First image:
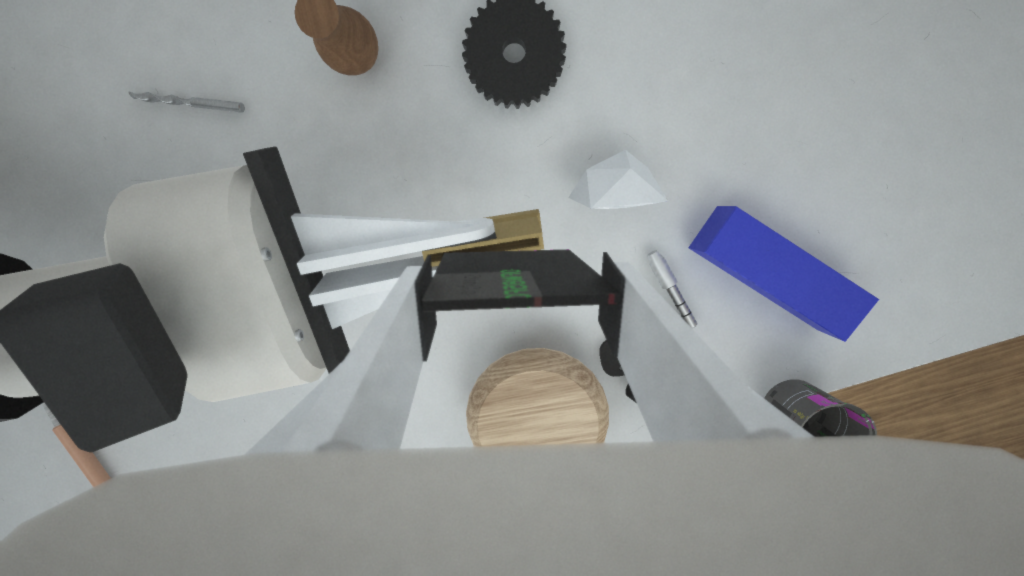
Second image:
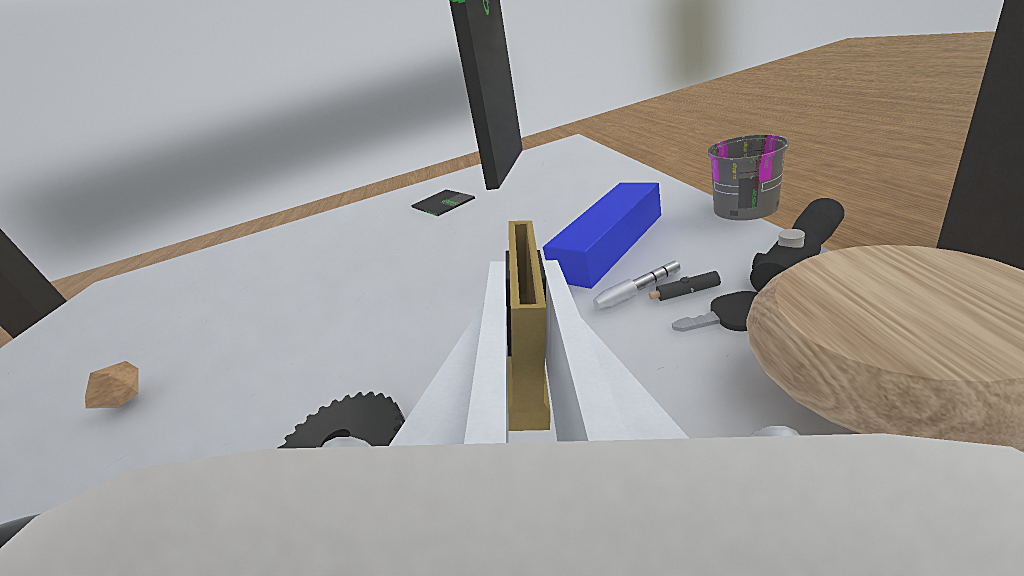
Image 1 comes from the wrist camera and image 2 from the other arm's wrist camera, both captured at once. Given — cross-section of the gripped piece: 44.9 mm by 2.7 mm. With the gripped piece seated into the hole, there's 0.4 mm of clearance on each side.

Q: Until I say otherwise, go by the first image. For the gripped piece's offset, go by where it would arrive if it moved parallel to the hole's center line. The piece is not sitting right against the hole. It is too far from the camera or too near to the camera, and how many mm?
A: Too near to the camera, by 5 mm.
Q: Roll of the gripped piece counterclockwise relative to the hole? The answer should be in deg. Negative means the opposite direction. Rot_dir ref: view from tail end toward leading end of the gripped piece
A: -8
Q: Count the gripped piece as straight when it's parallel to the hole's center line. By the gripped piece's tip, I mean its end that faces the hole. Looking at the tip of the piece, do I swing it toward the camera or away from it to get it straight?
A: Toward
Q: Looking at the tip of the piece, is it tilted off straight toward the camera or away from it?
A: Away
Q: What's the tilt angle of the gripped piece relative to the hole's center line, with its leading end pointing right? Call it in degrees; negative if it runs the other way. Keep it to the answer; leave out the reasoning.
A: -2
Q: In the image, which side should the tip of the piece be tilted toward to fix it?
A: Right
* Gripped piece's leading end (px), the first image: (507, 254)
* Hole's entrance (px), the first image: (483, 250)
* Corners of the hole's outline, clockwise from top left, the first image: (427, 255), (538, 237), (539, 245), (429, 262)
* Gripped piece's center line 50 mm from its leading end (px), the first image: (519, 289)
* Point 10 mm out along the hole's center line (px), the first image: (482, 258)
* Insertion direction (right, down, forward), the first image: [-0.03, -0.40, 0.92]
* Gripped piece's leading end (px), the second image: (508, 167)
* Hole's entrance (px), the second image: (523, 255)
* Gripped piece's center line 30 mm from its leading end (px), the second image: (484, 29)
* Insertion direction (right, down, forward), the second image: [0.02, 0.87, 0.49]
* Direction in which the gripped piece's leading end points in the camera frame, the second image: [0.17, 0.89, 0.43]
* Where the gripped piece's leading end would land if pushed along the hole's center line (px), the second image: (509, 240)
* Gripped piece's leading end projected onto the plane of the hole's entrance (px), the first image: (506, 238)
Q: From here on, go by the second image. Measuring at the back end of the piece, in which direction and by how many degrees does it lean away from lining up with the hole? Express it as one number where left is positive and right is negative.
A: +9°
